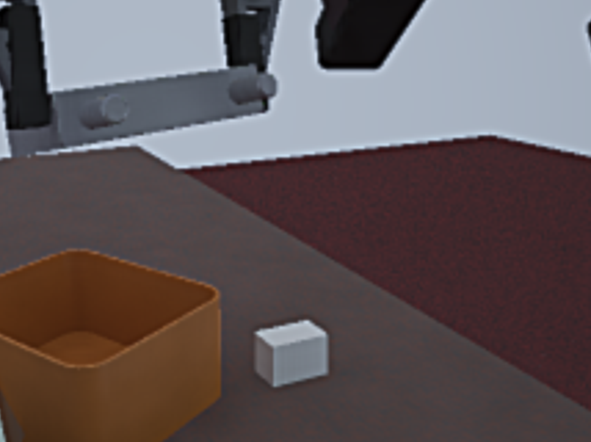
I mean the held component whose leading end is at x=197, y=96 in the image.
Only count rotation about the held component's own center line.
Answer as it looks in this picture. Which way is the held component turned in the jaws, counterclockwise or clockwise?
counterclockwise

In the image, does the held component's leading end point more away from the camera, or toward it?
toward
